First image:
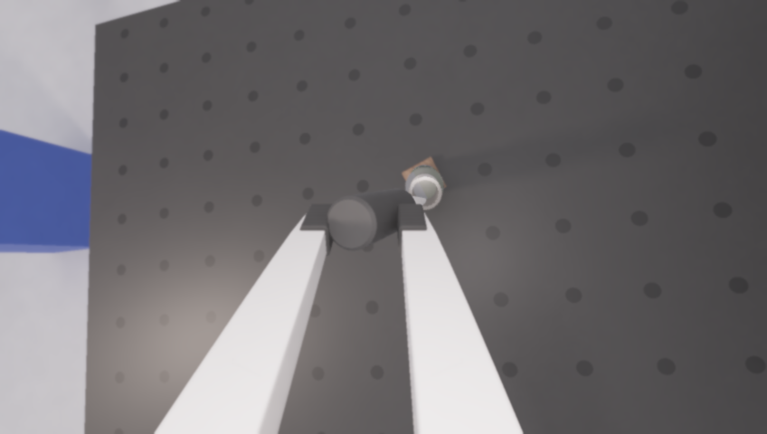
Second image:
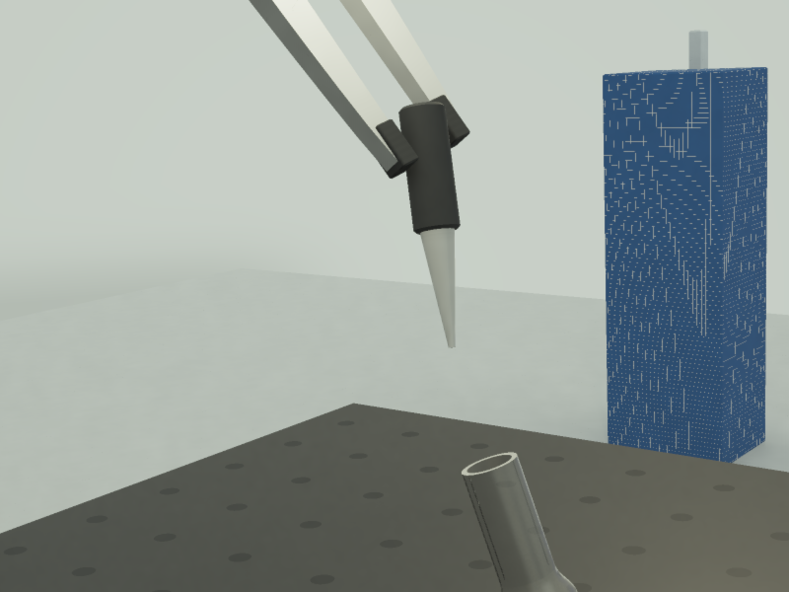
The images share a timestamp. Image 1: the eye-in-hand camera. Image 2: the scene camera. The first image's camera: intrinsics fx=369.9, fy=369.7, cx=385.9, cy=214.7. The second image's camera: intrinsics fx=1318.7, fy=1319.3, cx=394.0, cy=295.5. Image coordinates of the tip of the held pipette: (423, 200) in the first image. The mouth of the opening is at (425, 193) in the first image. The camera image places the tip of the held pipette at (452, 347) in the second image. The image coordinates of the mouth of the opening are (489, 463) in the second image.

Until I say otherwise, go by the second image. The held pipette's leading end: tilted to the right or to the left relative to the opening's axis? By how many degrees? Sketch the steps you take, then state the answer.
Leading end at (452, 347)
50 mm back along its center line: (433, 199)
If it were straight, that would be at (402, 205)
The difference has a component of 31.0 px to the right
At about 3.01 px/mm, that's 31.0 / 3.01 = 10.3 mm
Its rear end leans asin(10.3 / 50) = 12° that way, so its leading end points to the left
Answer: Left, 12 degrees
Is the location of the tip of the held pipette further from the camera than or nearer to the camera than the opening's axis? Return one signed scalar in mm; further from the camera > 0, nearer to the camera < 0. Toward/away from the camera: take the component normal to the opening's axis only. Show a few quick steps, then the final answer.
Leading end at (452, 347), opening at (489, 463)
Gap along the axis ≈ 41.2 mm
Pushed straight in, it lands at (491, 462)
Its miss has a component of 0.2 px further from the camera
Scale that way ≈ 0.69 px/mm
Offset = 0.2 / 0.69 = 0.3 mm
Answer: +0.3
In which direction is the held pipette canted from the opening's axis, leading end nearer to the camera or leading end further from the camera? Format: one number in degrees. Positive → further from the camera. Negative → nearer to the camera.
-10
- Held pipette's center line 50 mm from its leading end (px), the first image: (388, 211)
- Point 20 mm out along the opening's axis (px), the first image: (425, 196)
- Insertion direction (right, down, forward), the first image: [0.10, -0.15, 0.98]
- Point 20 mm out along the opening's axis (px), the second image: (469, 408)
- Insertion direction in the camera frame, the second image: [0.33, 0.94, 0.09]
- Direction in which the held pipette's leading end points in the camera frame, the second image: [0.12, 0.99, -0.07]
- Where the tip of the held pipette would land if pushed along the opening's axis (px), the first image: (423, 192)
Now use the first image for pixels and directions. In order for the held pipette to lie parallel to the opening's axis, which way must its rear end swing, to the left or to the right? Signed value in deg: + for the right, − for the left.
+15
